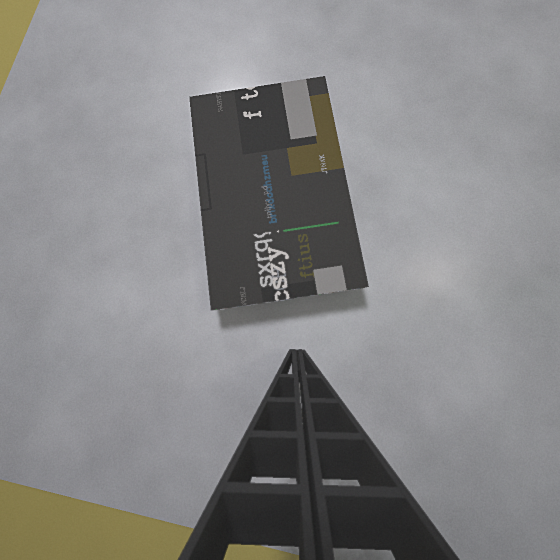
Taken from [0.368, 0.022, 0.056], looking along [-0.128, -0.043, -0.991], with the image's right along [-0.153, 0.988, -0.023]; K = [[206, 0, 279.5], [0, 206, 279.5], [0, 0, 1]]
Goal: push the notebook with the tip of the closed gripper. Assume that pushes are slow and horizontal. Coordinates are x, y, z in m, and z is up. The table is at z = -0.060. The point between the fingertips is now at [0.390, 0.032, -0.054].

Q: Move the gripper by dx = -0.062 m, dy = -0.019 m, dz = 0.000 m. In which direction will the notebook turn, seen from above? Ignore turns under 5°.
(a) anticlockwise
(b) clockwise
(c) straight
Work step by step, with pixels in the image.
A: The push goes from [296, 354] to [279, 234].
In the image, it goes mostly up.
The center of mass is at [272, 190].
The push's line passes through the center of mass.
Pushing up, through the center of mass, slides it with almost no turn.
Answer: c
